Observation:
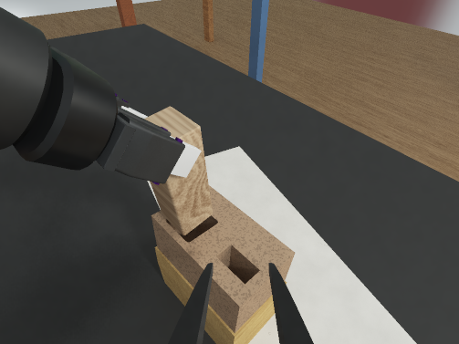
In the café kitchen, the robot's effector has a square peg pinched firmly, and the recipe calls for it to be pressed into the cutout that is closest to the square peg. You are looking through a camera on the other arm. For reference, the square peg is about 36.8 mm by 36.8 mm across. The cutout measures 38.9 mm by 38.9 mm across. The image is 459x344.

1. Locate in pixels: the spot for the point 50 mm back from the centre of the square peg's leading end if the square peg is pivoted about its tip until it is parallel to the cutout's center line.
(185, 175)
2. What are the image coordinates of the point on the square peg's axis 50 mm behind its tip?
(178, 180)
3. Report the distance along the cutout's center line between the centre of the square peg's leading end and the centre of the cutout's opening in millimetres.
6.4 mm
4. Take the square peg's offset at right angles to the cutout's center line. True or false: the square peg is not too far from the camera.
False
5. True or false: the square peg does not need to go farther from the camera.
True
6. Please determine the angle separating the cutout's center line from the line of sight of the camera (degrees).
41°
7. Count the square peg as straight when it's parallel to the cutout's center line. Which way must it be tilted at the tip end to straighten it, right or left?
left
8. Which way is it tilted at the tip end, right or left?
right
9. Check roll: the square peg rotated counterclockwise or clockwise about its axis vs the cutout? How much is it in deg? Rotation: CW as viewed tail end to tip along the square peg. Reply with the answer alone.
0°
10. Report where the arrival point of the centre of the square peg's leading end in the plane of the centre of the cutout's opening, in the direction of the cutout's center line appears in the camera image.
(187, 218)
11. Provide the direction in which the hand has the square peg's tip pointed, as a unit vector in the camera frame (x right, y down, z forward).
[0.00, 0.65, 0.76]
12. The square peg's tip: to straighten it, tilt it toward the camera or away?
Toward, by 7°.
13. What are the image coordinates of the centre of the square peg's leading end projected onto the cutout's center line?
(191, 216)
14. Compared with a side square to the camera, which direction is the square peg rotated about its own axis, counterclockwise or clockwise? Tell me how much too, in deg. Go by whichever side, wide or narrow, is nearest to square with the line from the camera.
Counterclockwise, 26°
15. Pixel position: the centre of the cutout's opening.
(191, 220)
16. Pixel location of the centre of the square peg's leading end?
(187, 213)
